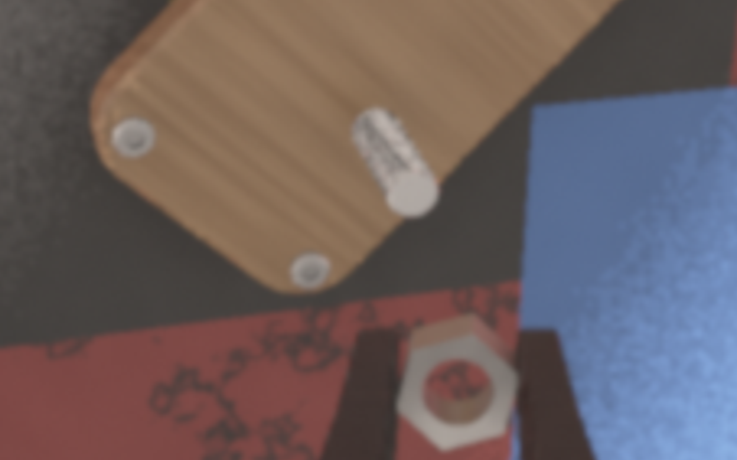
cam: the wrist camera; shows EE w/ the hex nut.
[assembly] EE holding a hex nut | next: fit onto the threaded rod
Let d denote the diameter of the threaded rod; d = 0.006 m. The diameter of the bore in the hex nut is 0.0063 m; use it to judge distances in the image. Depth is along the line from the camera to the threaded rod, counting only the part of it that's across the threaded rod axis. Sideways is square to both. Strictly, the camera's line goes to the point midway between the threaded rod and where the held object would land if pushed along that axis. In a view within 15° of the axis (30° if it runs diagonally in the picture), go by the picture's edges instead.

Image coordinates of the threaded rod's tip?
(414, 194)
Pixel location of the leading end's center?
(457, 368)
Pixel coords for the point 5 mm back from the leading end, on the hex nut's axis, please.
(457, 392)
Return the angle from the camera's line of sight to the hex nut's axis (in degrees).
23.6°
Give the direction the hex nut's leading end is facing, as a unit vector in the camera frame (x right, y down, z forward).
[0.00, -0.21, 0.98]
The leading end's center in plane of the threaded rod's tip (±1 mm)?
no
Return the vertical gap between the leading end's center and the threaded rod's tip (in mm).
38.6 mm
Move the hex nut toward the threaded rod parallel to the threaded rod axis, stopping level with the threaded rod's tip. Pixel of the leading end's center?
(355, 176)
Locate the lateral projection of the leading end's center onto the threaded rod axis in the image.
(528, 386)
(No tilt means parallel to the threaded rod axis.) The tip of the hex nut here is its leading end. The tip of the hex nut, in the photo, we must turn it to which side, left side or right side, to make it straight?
left
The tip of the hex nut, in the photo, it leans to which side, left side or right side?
right
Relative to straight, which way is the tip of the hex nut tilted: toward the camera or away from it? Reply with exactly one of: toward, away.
away
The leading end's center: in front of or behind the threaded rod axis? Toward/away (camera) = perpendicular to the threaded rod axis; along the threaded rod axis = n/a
in front
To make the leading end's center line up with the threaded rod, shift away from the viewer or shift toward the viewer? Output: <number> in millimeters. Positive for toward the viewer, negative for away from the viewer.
-6.0
